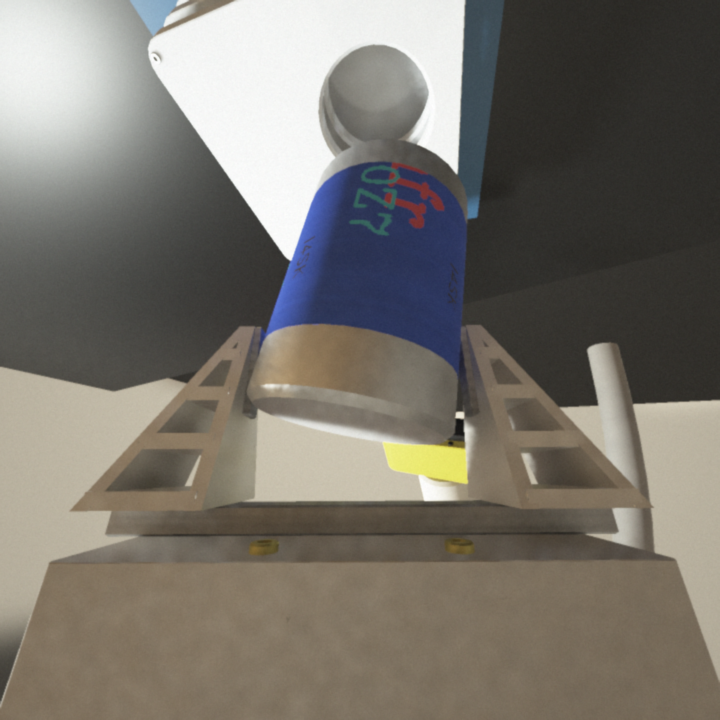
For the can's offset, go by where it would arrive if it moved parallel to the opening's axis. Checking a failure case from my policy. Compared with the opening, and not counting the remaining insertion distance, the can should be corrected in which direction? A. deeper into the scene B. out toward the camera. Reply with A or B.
A
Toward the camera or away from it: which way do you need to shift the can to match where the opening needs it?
Away
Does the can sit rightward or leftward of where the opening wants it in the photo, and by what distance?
Rightward, 9.1 mm
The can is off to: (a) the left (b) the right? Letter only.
b
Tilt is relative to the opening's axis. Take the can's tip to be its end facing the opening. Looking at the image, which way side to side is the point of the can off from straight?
Right
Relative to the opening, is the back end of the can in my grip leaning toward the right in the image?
No
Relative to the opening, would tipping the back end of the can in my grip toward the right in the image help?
Yes
